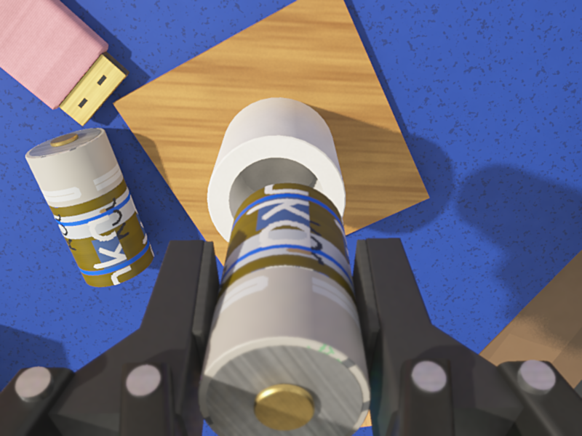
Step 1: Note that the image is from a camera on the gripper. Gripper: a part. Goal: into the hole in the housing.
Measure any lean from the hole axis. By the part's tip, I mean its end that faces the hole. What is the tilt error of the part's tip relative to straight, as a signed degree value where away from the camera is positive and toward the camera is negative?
-2°
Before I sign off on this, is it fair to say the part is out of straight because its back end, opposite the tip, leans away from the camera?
Yes
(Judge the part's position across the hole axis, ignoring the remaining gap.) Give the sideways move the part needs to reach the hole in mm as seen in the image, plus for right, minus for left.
-3.0 mm
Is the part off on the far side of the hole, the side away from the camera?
No
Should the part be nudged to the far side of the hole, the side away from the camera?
Yes
